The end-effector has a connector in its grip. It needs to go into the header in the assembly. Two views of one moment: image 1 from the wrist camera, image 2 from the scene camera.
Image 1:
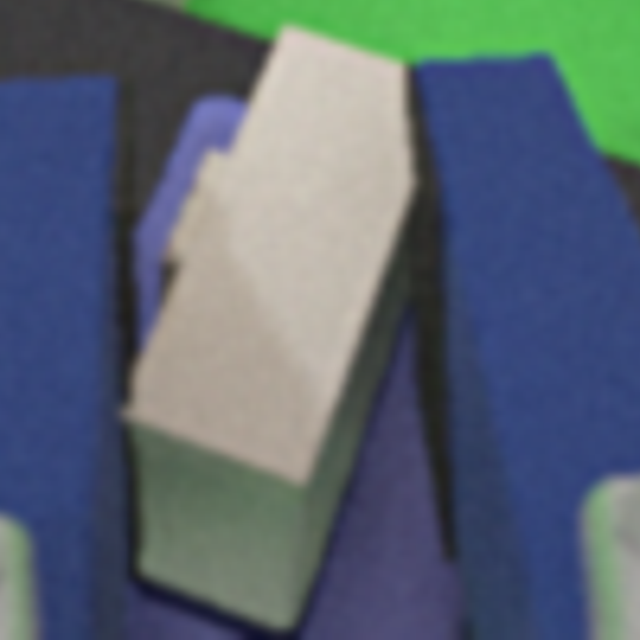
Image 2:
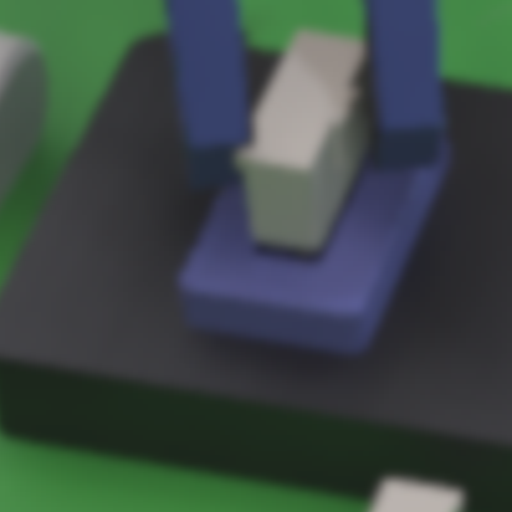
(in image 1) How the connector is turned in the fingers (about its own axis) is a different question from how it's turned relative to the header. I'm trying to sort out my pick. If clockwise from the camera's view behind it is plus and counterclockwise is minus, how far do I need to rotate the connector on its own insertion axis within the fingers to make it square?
-23°

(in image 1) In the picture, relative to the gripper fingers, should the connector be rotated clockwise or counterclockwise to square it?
It should be rotated counterclockwise.
